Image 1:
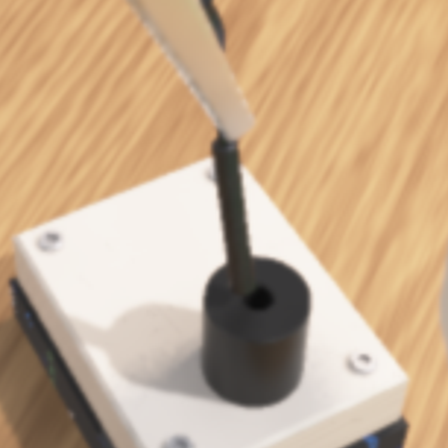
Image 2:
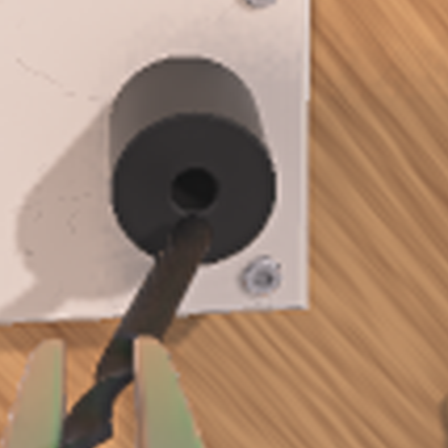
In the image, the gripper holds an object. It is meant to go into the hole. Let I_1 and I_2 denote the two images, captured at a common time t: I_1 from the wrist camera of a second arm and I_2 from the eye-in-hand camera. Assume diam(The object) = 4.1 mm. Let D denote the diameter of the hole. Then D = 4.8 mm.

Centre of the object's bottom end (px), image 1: (242,288)
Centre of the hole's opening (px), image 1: (257,296)
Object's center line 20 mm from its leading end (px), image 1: (229,182)
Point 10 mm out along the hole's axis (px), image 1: (260,257)
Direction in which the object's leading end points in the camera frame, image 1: [0.14, 0.83, 0.55]
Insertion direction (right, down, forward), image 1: [0.01, 0.67, 0.74]
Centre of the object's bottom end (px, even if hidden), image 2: (195,231)
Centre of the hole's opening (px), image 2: (194,192)
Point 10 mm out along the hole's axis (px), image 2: (200,231)
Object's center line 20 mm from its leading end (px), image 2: (148,318)
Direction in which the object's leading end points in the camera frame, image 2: [0.23, -0.44, 0.87]
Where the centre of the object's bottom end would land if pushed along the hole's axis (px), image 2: (193,217)
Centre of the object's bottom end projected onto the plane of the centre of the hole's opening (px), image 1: (241,302)
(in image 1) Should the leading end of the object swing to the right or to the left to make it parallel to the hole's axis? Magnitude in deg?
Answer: 8.6° left
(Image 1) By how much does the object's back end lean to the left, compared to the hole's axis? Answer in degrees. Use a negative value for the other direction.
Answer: 8.6
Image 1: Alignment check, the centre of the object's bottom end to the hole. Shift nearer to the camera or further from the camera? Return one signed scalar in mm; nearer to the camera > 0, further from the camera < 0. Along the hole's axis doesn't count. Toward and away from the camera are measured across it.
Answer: -1.4
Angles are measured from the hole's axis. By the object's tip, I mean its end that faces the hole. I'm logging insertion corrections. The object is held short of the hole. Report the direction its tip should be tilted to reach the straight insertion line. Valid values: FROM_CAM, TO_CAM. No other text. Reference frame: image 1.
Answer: FROM_CAM
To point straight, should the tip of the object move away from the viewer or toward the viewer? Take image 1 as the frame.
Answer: away
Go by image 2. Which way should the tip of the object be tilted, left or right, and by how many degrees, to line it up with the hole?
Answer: Left, 15.8 degrees
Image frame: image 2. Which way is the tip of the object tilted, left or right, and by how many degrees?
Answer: Right, 15.8 degrees
